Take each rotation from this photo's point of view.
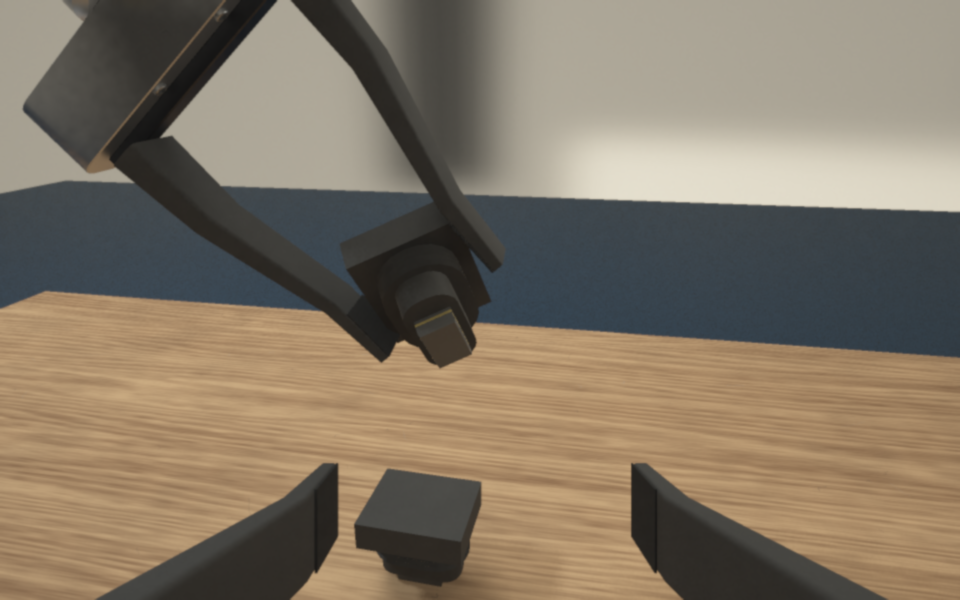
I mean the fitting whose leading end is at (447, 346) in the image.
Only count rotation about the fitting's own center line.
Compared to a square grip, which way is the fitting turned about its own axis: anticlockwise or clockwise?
clockwise
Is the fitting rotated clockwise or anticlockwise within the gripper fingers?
clockwise
